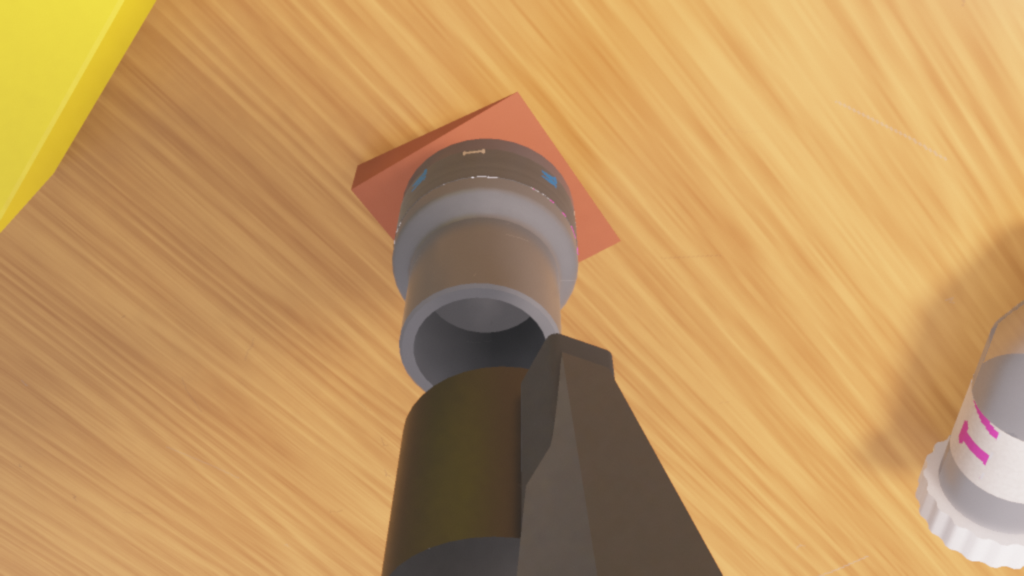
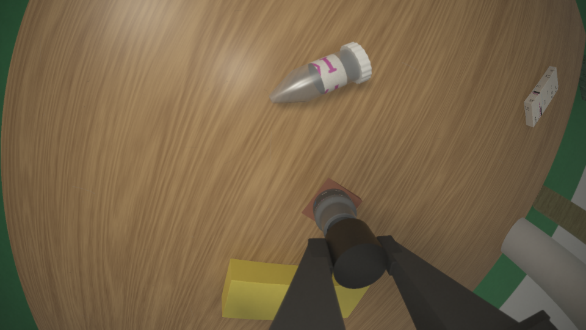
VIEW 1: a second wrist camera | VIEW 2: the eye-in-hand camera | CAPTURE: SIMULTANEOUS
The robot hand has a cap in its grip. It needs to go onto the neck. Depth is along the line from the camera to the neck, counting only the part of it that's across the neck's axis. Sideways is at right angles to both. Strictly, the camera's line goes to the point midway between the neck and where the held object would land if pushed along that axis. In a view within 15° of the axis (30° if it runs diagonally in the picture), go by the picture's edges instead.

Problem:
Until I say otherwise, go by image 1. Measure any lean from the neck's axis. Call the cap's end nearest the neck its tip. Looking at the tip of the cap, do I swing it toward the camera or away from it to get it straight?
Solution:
Away
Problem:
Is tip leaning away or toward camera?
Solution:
toward
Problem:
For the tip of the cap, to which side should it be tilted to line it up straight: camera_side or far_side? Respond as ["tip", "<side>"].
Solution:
["tip", "far_side"]
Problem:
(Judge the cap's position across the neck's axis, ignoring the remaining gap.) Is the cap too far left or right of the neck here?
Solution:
right
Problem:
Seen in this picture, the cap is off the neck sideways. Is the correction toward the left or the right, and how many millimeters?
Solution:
Toward the left, 4 mm
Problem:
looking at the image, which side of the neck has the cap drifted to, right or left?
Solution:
right
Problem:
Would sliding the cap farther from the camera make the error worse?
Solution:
Yes
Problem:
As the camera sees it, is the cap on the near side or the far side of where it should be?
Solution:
the far side
